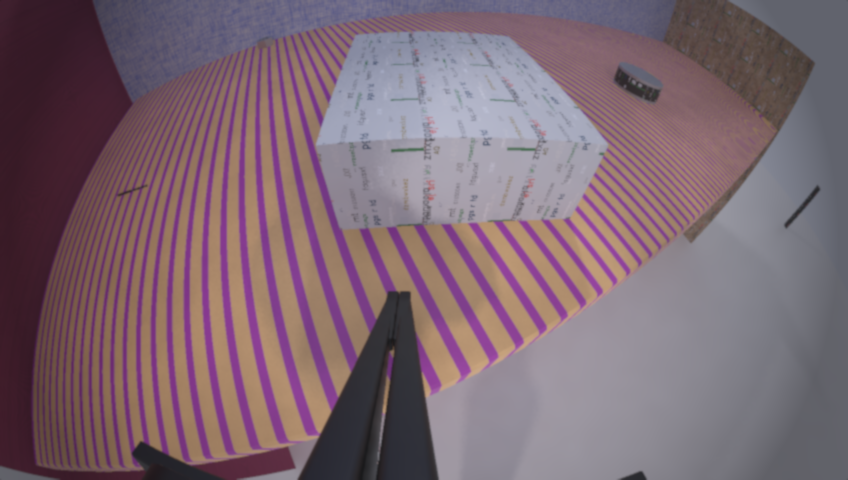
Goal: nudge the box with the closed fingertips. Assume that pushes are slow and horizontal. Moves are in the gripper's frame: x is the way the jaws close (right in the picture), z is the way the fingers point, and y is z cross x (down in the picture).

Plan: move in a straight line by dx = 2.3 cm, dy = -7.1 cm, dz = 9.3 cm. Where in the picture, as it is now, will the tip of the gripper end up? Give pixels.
(438, 154)

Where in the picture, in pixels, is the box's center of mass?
(446, 101)

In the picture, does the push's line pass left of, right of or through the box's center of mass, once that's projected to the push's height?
Through it

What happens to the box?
It slides along with almost no turn.
